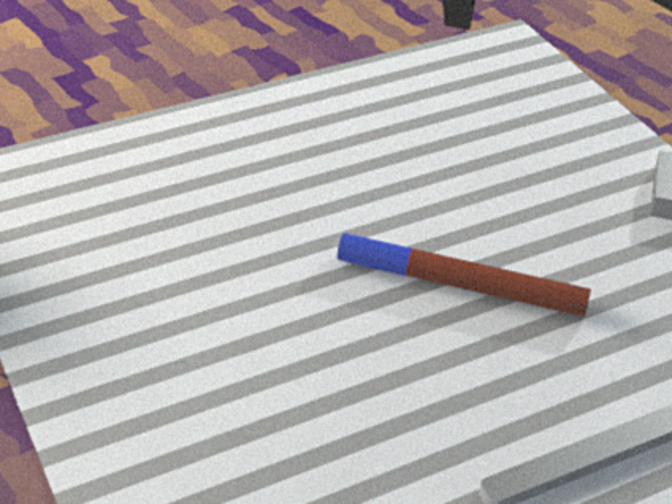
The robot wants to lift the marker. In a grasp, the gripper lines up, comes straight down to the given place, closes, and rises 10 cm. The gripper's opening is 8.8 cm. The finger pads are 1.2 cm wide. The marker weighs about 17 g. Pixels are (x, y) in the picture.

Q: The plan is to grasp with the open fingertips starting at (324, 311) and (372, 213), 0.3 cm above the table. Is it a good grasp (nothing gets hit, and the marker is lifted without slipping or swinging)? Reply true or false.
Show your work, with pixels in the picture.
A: Way in: clear.
The fingers overlap it by 1.3 cm from their tips.
Width at the pads: 1.6 cm
Once gripped, the pads press on it head-on.
Weight: about 17 g
Center of mass: (461, 273), 6.3 cm horizontally from the middle of where it's gripped
The pads can hold that.
Answer: true
